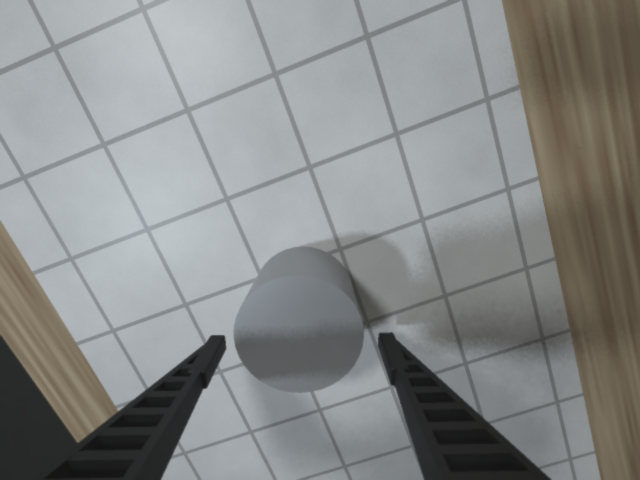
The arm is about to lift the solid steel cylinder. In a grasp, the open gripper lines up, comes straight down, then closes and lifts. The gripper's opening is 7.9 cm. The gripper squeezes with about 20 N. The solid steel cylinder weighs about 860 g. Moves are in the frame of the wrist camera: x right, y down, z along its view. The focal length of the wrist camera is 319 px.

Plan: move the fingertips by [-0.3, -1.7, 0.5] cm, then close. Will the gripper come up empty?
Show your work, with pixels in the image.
Open fingertips: [224, 307] and [371, 304]
Their height above the table: 1.0 cm
Way in: clear.
The fingers overlap it by 3.6 cm from their tips.
Width at the pads: 5.5 cm
Once gripped, the pads press on it head-on.
Weight: about 860 g
Center of mass: [301, 312], 0.3 cm horizontally from the middle of where it's gripped
The pads can hold that.
Answer: No.
